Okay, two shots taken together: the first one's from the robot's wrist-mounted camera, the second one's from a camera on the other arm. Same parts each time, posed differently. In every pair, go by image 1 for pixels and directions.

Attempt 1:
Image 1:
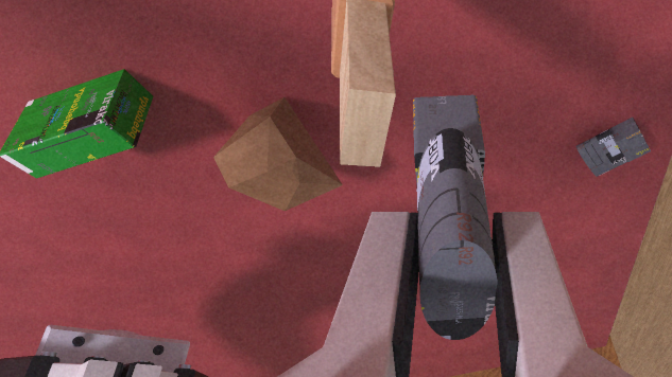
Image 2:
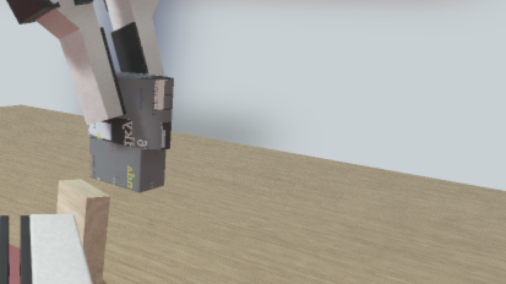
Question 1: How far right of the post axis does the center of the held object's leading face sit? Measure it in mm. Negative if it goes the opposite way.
18
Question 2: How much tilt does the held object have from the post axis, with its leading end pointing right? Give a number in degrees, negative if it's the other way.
4
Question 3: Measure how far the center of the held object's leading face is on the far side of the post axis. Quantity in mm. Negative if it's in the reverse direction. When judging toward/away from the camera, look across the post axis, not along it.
4
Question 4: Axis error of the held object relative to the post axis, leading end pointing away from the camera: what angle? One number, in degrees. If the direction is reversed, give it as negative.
1

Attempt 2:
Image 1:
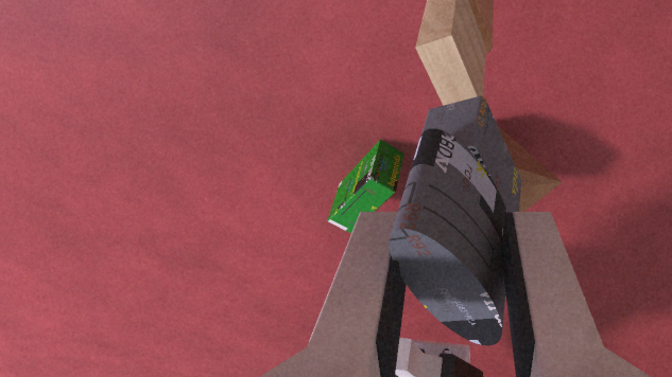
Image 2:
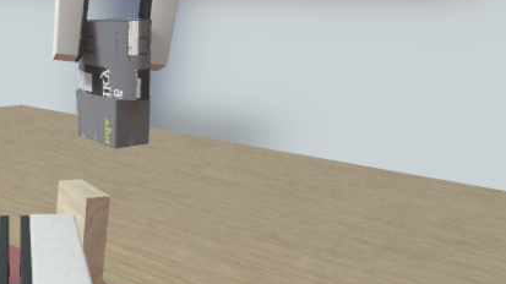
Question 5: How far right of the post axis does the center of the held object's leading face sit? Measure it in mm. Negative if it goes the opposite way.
8
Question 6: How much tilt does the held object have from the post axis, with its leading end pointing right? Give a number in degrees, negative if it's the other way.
5
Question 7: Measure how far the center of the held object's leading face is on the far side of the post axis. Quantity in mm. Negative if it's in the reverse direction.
4
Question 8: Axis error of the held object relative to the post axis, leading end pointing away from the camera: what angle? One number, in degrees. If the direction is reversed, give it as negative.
-2
